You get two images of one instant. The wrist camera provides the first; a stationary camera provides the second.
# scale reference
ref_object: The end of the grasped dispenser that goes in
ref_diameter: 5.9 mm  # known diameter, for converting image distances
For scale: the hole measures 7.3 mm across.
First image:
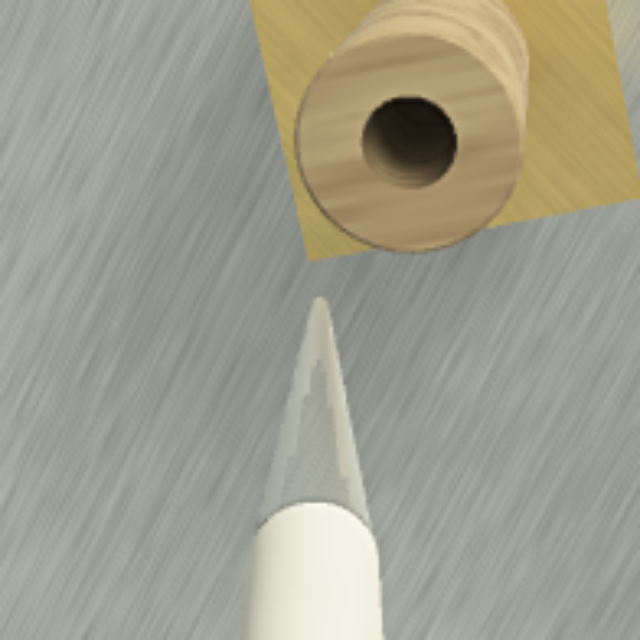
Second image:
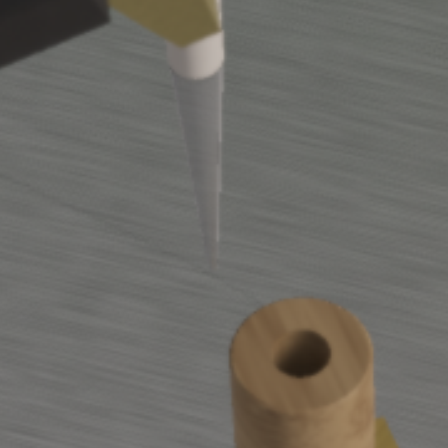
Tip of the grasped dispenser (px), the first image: x=319, y=305
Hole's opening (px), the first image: x=409, y=142
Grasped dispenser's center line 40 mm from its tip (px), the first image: x=313, y=528
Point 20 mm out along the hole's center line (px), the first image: x=387, y=195
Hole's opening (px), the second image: x=301, y=353
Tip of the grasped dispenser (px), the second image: x=212, y=266
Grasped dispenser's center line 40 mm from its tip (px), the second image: x=197, y=77
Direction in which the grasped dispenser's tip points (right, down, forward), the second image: [-0.01, 0.44, 0.90]
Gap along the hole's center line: 1.3 cm
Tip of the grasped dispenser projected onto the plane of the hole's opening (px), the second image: x=217, y=329
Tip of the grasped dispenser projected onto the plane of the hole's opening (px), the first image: x=338, y=262

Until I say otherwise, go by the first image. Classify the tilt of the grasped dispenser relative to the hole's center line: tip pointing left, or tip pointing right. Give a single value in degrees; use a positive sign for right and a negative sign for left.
-6.3

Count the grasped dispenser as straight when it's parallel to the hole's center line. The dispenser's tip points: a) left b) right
a

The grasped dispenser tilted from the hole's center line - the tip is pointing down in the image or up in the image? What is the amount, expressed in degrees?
Up, 1.0 degrees

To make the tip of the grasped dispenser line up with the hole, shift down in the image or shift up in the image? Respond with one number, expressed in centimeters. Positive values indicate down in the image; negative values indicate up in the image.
-0.9

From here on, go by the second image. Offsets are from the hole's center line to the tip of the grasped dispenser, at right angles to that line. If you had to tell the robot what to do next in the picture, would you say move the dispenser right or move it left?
I'd say move it right.
